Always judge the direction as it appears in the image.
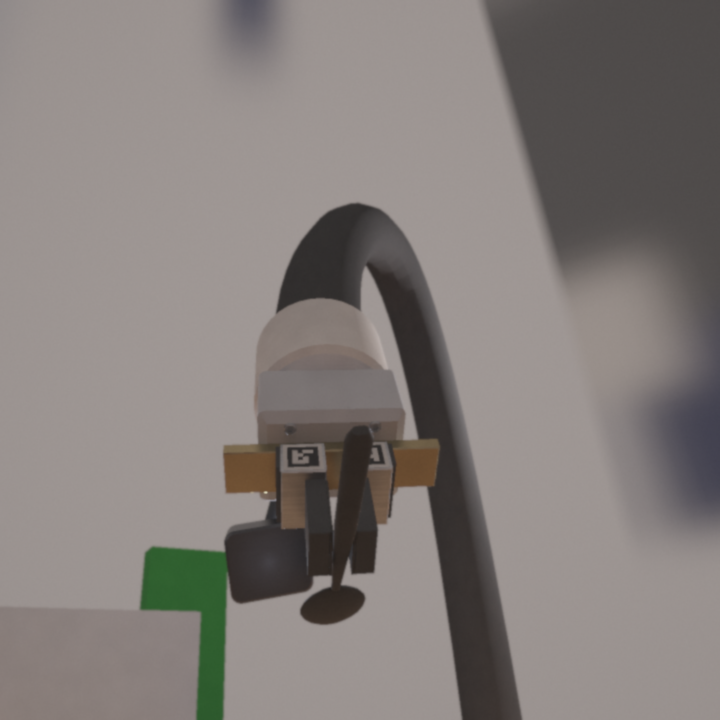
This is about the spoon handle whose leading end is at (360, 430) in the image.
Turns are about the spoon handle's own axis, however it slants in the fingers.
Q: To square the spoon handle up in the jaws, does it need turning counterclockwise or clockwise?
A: Clockwise
